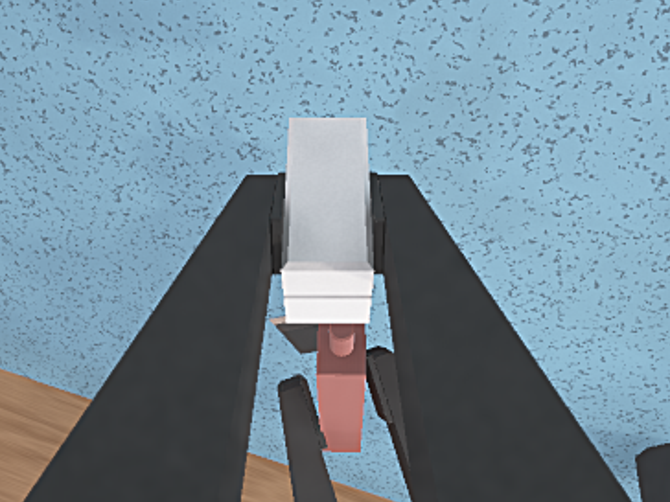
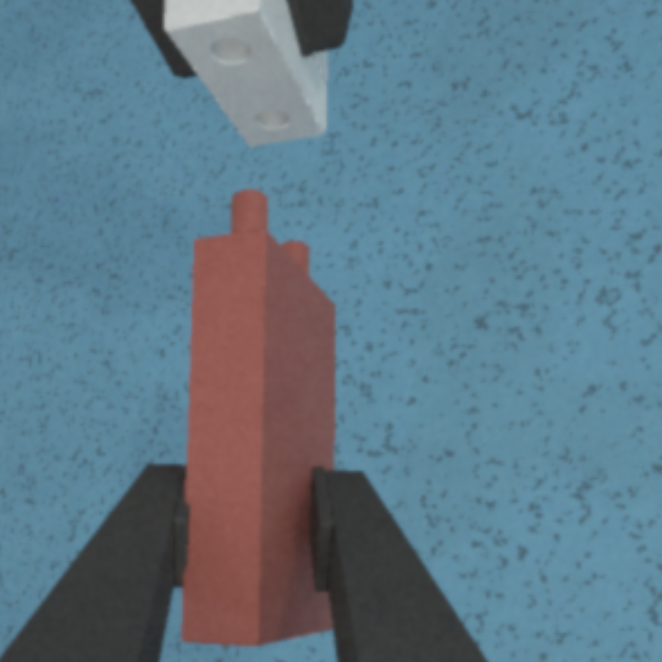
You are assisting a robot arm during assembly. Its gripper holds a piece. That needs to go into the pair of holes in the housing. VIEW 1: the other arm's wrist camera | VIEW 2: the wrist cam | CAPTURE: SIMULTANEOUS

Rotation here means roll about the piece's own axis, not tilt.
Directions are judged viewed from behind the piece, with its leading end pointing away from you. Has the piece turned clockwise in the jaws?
No

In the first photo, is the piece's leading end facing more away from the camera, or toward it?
Toward

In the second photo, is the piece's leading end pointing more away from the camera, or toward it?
Away

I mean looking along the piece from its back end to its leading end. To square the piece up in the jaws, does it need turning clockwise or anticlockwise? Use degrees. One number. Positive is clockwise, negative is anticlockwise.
23
